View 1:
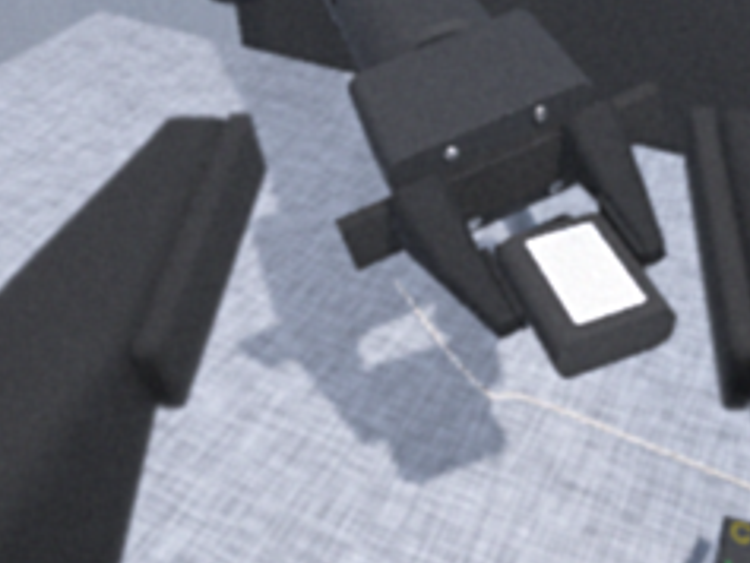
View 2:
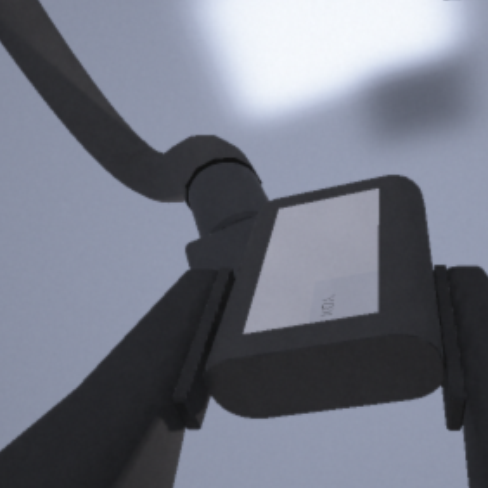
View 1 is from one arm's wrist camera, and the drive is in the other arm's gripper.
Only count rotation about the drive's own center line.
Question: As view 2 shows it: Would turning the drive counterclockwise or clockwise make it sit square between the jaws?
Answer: clockwise

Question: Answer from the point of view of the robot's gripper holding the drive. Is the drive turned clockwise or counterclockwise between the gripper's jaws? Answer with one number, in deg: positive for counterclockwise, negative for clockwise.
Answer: +13
